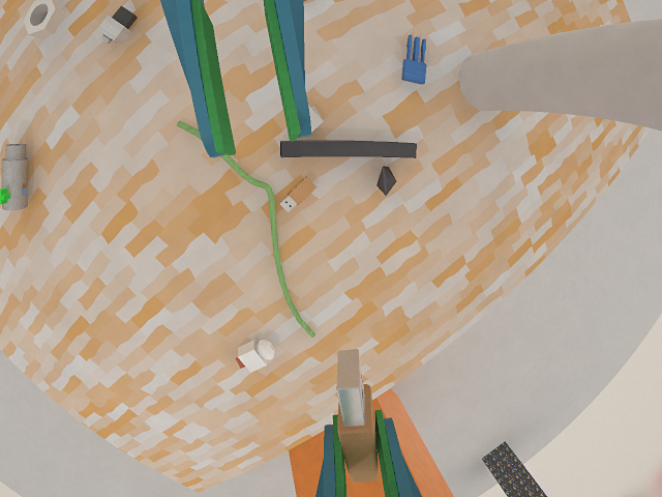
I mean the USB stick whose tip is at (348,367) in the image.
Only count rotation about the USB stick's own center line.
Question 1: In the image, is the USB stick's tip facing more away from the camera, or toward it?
toward
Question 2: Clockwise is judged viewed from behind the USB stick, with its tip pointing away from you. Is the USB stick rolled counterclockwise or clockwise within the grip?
counterclockwise
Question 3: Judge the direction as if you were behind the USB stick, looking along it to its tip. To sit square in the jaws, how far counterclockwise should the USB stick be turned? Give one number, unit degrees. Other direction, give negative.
-4
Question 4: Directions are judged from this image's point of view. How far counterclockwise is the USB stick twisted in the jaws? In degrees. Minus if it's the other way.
-4
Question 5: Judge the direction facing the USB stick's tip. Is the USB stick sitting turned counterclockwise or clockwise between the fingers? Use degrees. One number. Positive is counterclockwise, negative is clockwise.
-4
